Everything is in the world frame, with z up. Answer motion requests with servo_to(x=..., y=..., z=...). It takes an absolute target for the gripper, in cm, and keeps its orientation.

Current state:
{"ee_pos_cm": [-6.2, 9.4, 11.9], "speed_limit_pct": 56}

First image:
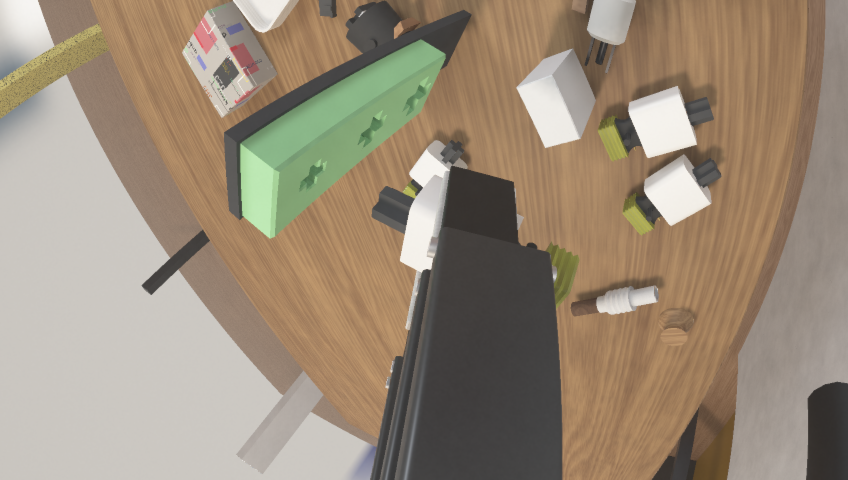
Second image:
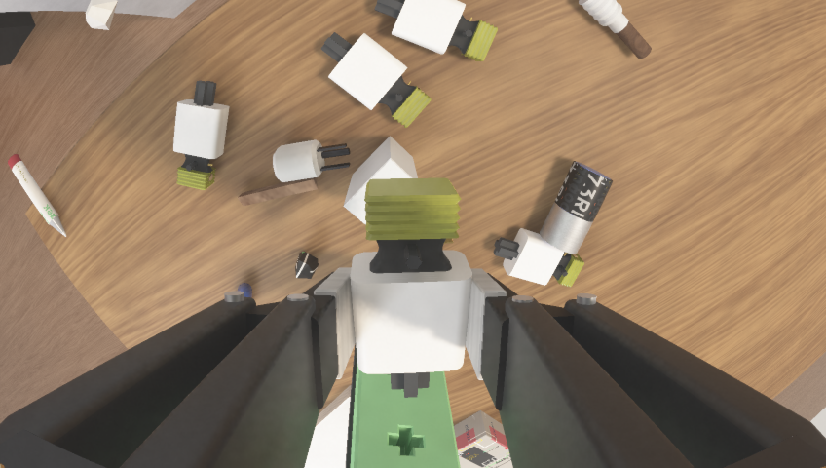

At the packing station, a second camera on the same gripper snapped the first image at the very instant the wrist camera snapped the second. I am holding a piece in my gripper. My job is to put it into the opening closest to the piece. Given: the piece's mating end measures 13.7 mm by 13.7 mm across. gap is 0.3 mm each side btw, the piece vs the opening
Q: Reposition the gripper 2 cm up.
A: servo_to(x=-6.2, y=9.4, z=13.9)
